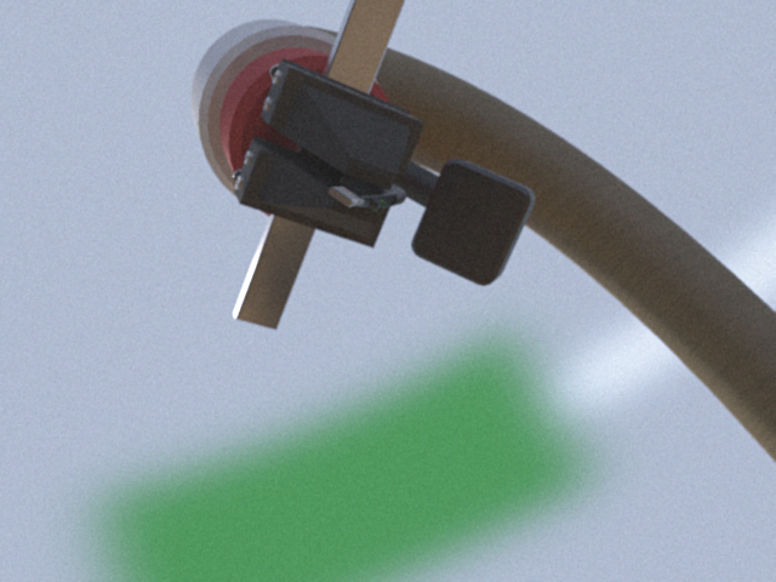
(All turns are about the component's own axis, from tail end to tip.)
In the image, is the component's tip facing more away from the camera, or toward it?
toward

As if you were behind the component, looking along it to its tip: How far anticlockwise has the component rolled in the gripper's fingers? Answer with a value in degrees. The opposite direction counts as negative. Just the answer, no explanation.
+9.6

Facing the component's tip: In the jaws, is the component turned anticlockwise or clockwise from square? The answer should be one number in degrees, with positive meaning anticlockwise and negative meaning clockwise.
-9.6

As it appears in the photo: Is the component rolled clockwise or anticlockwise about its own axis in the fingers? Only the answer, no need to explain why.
clockwise
